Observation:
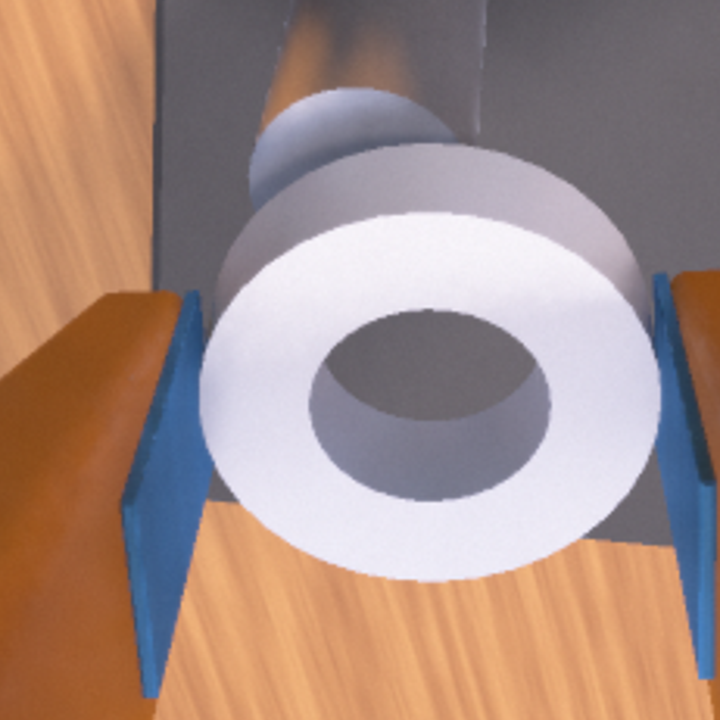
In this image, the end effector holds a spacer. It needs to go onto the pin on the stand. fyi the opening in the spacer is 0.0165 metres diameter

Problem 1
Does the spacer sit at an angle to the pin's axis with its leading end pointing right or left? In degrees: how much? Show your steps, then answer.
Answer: Leading end at (431, 330)
10 mm back along its center line: (430, 416)
If it were straight, that would be at (422, 416)
The difference has a component of 7.2 px right
At about 14.77 px/mm, that's 7.2 / 14.77 = 0.5 mm
Its back end leans asin(0.5 / 10) = 3° that way, so its leading end points left
=> left, 3 deg

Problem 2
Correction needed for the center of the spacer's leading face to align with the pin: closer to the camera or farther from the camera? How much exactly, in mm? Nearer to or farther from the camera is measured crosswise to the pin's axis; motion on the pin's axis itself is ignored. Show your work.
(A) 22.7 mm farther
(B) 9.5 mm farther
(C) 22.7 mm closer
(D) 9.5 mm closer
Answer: Leading end at (431, 330), pin at (360, 187)
Gap along the axis ≈ 2.9 mm
Pushed straight on, it lands at (433, 307)
Its miss has a component of 110.2 px farther from the camera
Scale that way ≈ 11.64 px/mm
Offset = 110.2 / 11.64 = 9.5 mm
=> D

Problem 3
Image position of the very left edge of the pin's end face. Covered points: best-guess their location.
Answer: (248, 172)

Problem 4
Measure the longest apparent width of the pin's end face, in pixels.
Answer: 225 px

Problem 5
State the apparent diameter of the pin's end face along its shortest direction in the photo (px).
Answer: 190 px

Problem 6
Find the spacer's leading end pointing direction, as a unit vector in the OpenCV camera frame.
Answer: [-0.01, -0.54, 0.84]

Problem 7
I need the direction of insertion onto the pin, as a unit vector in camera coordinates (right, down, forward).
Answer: [0.04, -0.54, 0.84]

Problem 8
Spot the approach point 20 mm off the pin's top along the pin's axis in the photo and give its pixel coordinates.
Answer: (333, 354)
